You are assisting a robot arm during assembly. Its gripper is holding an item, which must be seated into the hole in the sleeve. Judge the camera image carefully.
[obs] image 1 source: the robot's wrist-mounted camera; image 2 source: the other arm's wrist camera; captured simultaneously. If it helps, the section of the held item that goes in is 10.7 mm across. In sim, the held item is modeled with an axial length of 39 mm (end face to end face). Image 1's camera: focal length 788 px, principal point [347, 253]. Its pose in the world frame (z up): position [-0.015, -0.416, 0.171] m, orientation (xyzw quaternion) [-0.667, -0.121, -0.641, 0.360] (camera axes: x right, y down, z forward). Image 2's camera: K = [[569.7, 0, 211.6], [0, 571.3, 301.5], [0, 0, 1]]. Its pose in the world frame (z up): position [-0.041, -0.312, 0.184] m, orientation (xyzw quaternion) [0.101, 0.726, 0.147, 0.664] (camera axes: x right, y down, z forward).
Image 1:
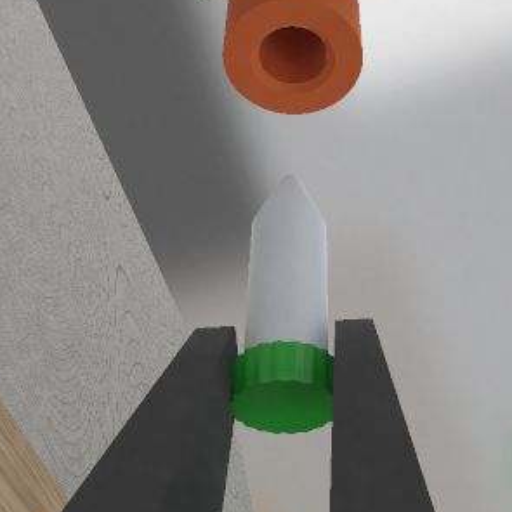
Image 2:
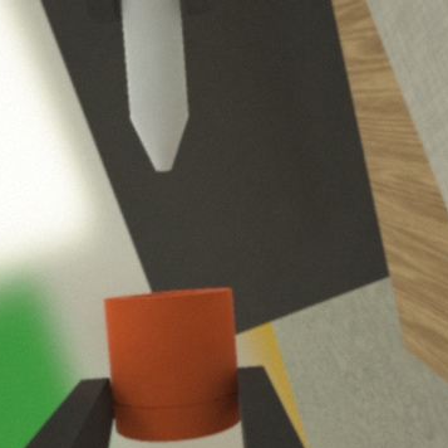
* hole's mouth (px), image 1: [293, 60]
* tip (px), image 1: [290, 180]
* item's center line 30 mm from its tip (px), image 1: [286, 347]
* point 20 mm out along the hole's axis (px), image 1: [292, 142]
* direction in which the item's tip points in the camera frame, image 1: [-0.03, -0.77, 0.64]
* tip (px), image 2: [163, 169]
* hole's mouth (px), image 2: [168, 293]
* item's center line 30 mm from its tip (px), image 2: [151, 6]
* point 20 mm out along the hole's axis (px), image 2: [158, 183]
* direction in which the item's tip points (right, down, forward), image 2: [0.07, 1.00, 0.06]
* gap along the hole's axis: 23.2 mm
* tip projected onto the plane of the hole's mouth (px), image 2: [173, 292]
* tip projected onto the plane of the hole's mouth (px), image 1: [291, 83]

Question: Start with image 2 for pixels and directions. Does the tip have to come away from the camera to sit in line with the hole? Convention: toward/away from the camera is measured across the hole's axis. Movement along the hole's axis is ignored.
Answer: no

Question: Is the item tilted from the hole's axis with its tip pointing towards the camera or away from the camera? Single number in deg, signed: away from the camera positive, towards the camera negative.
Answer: 0

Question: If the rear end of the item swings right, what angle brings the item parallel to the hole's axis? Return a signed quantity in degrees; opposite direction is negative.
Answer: 0
